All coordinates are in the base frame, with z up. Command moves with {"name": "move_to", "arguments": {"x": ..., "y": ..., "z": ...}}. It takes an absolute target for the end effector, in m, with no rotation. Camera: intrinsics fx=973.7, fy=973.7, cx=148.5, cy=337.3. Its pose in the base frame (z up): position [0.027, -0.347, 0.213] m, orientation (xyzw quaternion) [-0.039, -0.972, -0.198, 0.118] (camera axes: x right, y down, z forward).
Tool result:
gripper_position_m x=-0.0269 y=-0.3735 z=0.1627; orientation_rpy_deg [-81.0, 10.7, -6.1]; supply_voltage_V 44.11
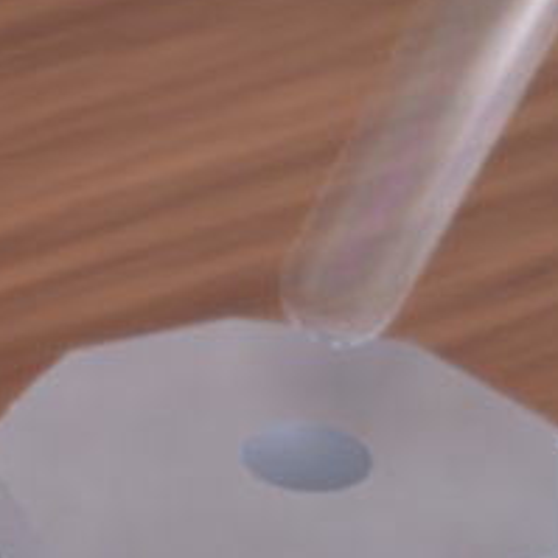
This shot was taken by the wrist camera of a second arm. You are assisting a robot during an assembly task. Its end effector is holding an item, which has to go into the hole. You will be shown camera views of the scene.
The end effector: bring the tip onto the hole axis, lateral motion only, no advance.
{"name": "move_to", "arguments": {"x": -0.0276, "y": -0.3735, "z": 0.1614}}
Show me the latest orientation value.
[-81.0, 10.7, -6.1]
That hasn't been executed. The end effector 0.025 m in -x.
{"name": "move_to", "arguments": {"x": -0.0519, "y": -0.3735, "z": 0.1627}}
